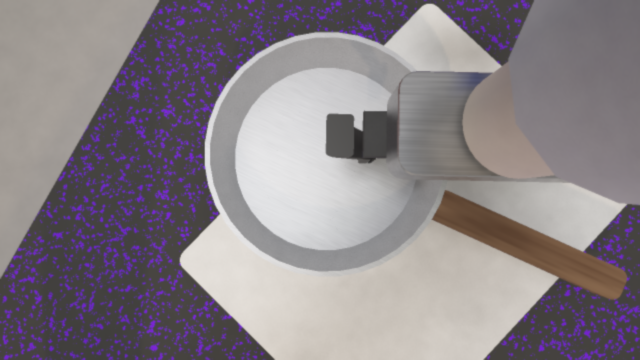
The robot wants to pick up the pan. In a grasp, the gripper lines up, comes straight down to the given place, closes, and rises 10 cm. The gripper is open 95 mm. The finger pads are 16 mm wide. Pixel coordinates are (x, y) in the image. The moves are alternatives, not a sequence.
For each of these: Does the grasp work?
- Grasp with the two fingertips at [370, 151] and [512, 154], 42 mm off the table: No.
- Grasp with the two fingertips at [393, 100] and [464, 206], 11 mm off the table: No.
